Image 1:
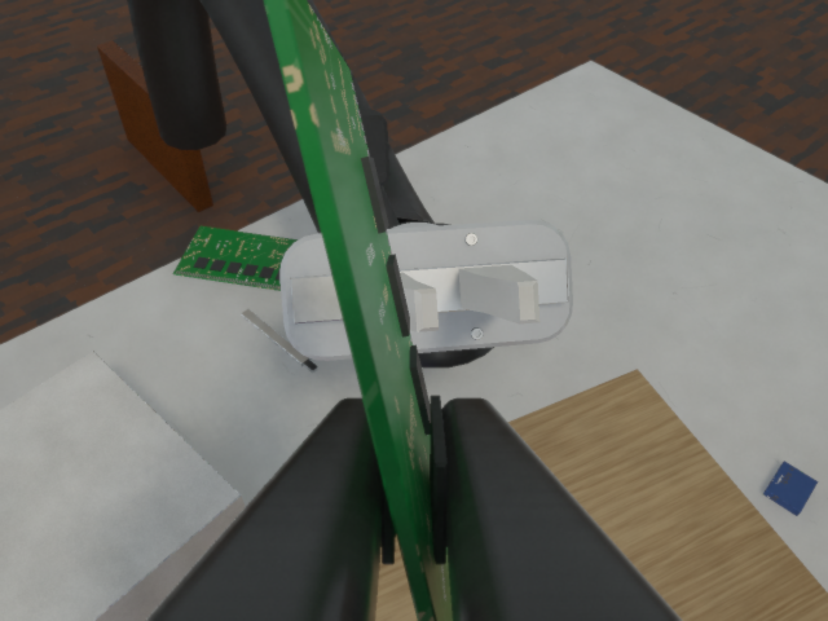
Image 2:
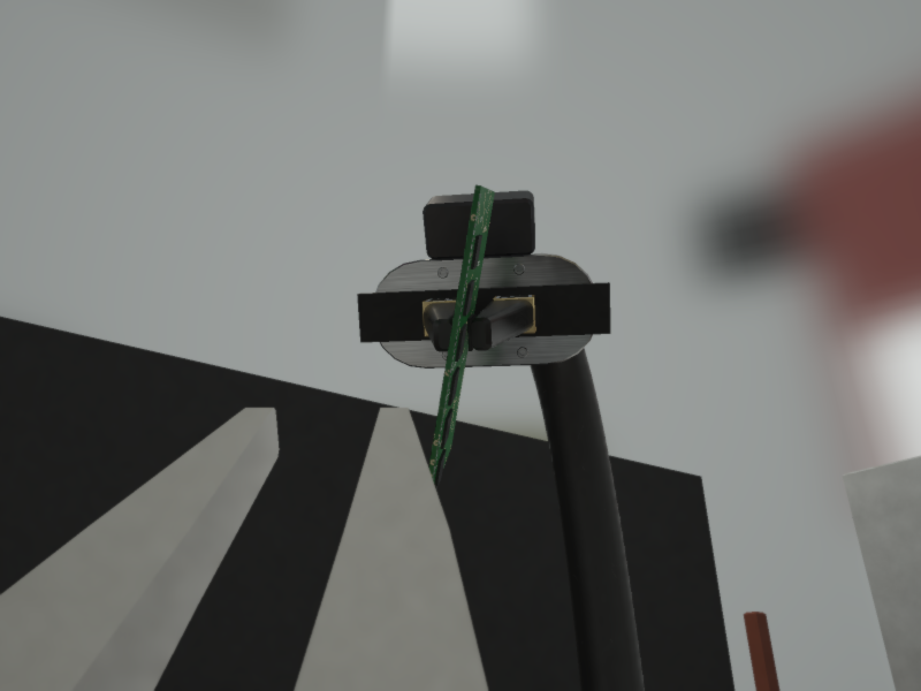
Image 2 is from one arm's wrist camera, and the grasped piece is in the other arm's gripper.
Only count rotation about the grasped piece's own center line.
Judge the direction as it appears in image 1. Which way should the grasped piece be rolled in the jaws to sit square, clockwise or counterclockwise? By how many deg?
clockwise, 13°

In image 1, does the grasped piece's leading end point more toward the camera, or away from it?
away

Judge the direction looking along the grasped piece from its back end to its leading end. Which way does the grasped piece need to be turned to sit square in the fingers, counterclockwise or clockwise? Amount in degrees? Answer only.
clockwise, 13°

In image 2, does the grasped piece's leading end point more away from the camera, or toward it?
toward

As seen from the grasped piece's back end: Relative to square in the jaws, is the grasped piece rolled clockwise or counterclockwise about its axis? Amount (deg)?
counterclockwise, 13°

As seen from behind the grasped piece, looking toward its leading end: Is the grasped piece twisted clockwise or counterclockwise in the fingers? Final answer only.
counterclockwise
